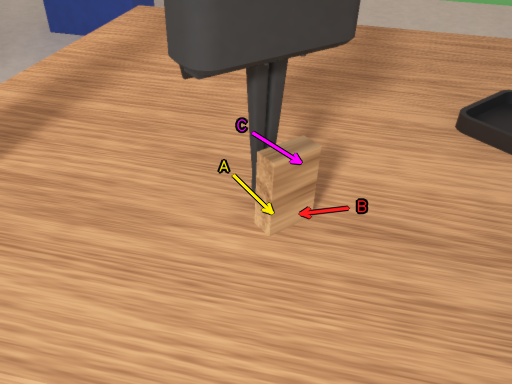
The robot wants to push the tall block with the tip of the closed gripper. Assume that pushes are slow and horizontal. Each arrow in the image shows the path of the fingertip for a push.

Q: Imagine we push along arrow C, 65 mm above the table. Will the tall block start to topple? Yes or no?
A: Yes
